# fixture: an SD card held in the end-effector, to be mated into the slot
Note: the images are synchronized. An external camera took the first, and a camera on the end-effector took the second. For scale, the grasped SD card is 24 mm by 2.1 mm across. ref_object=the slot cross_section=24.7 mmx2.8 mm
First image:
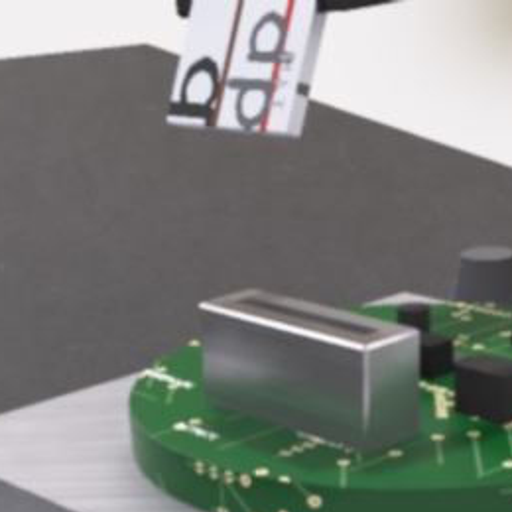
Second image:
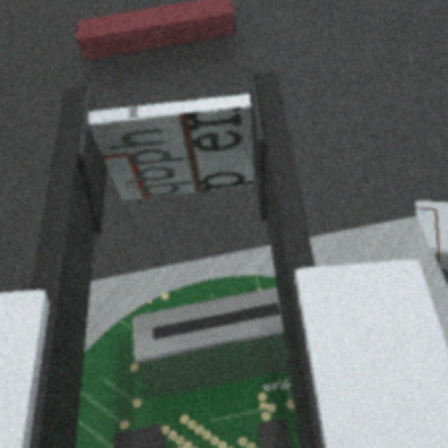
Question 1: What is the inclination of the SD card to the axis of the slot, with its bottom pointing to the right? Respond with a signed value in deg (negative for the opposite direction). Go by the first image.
-15

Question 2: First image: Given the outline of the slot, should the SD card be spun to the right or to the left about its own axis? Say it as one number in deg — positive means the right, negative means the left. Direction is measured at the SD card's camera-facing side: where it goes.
5

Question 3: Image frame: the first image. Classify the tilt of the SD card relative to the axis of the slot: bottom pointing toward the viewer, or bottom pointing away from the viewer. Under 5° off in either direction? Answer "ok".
toward

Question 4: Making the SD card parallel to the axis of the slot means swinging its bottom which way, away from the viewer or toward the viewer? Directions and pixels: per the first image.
away

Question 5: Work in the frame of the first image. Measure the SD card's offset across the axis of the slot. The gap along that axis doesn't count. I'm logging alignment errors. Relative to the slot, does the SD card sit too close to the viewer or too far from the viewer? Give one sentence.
It sits too close to the viewer.

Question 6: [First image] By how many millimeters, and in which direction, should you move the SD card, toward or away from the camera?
7.6 mm away from the camera
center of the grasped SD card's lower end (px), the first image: (230, 129)
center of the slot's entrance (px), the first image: (304, 315)
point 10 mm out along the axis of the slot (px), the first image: (302, 239)
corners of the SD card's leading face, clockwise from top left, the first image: (166, 122), (285, 133), (299, 138), (180, 126)
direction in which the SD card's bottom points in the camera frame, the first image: [-0.22, 0.96, 0.17]
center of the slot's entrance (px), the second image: (215, 321)
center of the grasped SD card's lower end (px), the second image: (187, 187)
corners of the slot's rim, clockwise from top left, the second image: (151, 327), (277, 302), (280, 314), (152, 340)
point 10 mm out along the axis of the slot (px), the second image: (208, 289)
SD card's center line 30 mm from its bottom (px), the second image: (170, 114)
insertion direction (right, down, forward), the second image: [0.14, 0.78, 0.61]
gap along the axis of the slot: 25.4 mm
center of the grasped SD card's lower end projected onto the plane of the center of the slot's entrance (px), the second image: (207, 272)
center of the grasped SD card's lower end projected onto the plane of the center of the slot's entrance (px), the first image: (239, 335)
